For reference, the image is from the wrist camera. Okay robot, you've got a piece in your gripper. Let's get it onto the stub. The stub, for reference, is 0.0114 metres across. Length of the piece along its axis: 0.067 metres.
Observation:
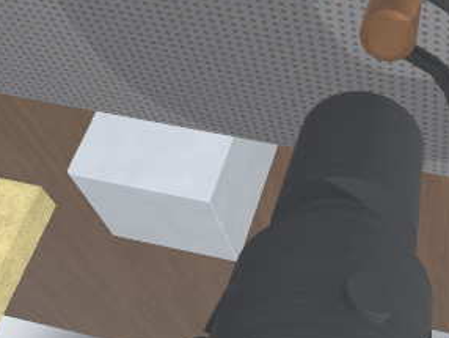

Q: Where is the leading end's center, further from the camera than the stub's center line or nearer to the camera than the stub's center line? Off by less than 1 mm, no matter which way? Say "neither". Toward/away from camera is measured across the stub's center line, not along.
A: Further

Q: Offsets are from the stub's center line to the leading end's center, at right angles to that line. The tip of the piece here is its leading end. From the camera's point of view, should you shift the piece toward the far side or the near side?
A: The near side

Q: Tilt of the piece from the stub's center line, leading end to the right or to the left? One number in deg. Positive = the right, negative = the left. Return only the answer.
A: -1

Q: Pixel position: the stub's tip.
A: x=387, y=40

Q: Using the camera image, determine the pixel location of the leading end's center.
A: x=361, y=145

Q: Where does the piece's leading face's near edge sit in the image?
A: x=372, y=91

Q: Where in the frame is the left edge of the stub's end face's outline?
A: x=368, y=36

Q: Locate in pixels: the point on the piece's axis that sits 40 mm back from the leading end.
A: x=327, y=317

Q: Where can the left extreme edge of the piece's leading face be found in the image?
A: x=299, y=132

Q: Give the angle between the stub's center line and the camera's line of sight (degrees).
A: 26°

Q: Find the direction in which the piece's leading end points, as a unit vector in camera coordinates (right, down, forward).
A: [0.10, -0.44, 0.89]

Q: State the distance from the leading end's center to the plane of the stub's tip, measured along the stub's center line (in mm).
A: 31.4 mm

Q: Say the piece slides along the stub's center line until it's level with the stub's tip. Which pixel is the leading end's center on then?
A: x=379, y=59

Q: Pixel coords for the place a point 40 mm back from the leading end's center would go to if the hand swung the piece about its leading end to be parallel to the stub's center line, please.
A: x=323, y=321

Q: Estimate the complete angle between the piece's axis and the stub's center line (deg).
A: 1°
